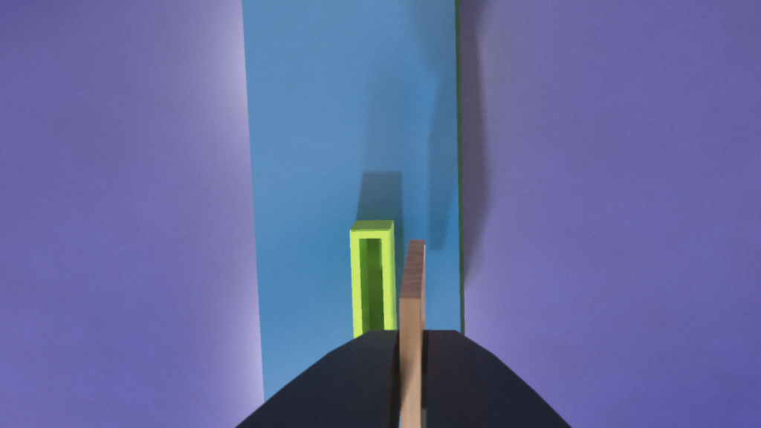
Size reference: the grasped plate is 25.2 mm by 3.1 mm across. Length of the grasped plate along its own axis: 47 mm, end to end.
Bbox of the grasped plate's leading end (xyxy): [409, 239, 425, 358]
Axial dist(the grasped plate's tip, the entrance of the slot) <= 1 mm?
No
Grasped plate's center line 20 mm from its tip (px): (415, 328)
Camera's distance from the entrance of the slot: 16.9 cm
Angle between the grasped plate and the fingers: 9°
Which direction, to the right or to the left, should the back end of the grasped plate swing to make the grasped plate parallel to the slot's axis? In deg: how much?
0°
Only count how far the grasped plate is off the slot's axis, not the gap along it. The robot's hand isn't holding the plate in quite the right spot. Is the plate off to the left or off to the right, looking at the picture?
It's off to the right.
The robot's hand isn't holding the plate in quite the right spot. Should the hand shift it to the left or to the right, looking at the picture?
It should shift it to the left.
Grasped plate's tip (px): (417, 299)
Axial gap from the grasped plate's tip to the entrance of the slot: 8 mm
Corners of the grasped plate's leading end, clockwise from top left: (409, 239), (424, 239), (425, 358), (410, 358)
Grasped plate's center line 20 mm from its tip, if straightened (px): (415, 328)
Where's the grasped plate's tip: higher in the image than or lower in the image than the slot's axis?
Higher
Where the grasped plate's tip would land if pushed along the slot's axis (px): (418, 290)
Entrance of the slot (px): (372, 299)
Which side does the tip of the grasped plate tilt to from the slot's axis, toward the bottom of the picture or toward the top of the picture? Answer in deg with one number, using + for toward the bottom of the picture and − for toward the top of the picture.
0
